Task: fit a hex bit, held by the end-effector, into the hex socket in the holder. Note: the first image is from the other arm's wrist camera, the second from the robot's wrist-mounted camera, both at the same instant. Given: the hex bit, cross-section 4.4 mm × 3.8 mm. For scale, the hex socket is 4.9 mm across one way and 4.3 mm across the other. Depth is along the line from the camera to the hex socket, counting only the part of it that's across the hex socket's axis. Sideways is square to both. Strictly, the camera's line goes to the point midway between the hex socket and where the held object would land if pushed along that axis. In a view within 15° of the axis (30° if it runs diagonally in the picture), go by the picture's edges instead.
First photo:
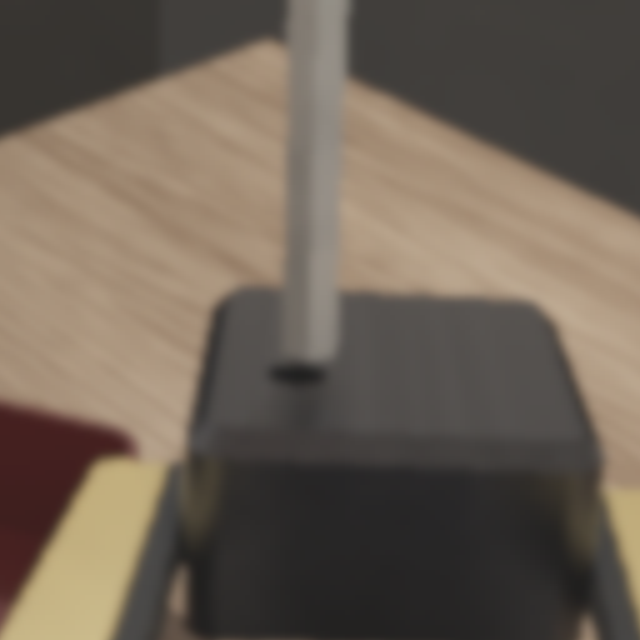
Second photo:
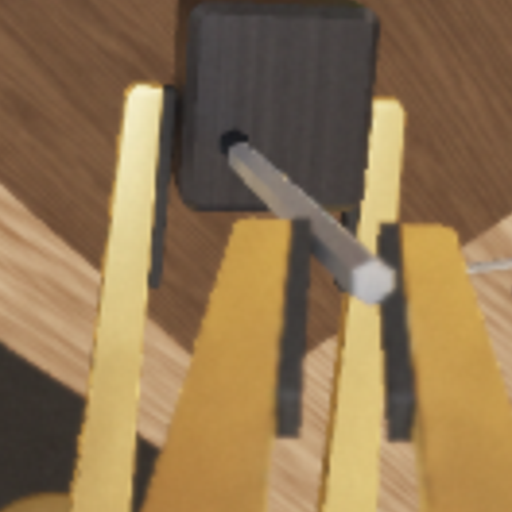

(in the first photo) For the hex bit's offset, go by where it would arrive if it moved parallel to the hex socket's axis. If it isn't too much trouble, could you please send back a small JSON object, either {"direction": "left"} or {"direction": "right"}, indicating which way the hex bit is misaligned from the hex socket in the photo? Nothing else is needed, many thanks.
{"direction": "right"}
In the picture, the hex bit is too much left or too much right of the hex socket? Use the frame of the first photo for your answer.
Too much right
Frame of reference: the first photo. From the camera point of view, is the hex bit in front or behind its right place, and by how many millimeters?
In front, 1.3 mm
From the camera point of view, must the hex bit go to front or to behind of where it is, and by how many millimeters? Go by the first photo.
To behind, 1.3 mm
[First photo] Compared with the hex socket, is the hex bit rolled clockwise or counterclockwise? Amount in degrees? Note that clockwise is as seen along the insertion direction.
Can't tell exactly from this view: somewhere between 19 deg clockwise and 13 deg counterclockwise. I'd look again from closer, or from another side.
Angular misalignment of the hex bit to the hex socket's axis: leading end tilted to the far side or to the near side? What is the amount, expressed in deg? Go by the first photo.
7 deg to the near side
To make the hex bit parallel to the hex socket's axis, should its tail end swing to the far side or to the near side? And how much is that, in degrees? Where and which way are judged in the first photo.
7 deg to the near side
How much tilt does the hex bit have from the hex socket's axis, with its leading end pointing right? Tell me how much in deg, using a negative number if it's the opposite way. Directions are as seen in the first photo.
1
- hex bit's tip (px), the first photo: (309, 356)
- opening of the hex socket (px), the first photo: (297, 374)
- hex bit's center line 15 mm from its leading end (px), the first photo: (314, 144)
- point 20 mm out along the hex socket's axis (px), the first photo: (308, 100)
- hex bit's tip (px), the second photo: (240, 156)
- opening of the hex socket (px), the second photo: (233, 143)
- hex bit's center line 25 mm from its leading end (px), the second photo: (271, 185)
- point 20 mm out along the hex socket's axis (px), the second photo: (257, 183)
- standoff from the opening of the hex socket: 1.9 mm
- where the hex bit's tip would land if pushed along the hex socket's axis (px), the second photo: (238, 152)
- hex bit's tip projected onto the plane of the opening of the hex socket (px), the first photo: (307, 381)
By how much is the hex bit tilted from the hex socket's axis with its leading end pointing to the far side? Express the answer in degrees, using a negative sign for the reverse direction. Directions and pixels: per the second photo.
7
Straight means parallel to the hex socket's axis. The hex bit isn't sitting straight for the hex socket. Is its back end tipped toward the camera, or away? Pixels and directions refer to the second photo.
Toward
